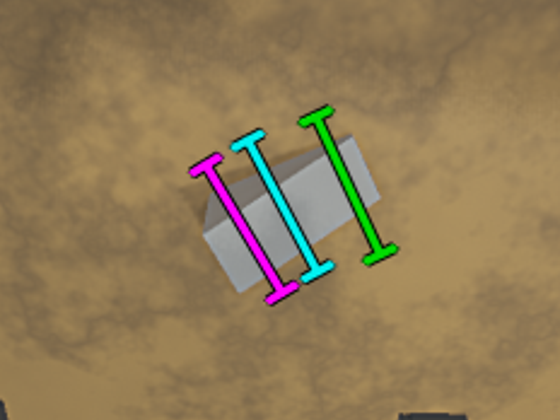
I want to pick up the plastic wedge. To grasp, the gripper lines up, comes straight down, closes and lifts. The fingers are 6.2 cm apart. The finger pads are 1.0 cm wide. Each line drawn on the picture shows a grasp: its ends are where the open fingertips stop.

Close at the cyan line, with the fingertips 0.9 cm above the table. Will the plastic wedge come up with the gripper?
Yes
